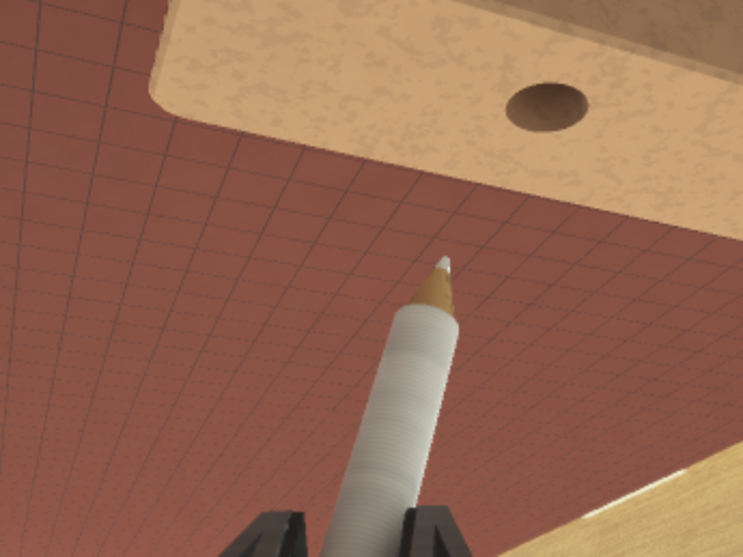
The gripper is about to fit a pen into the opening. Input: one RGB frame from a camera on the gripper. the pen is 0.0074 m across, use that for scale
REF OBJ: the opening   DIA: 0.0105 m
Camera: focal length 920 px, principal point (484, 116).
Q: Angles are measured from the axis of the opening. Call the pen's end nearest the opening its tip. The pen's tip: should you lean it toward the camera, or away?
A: toward
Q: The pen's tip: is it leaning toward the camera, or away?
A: away
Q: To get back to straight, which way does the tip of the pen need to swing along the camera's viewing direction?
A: Toward the camera
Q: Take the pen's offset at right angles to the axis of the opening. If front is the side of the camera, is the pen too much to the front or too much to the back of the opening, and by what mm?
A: Too much to the back, 4.4 mm.
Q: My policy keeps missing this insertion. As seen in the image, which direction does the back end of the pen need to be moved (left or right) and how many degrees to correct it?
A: Right, 12.0 degrees
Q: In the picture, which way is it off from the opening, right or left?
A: left
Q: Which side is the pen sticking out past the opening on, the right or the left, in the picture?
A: left
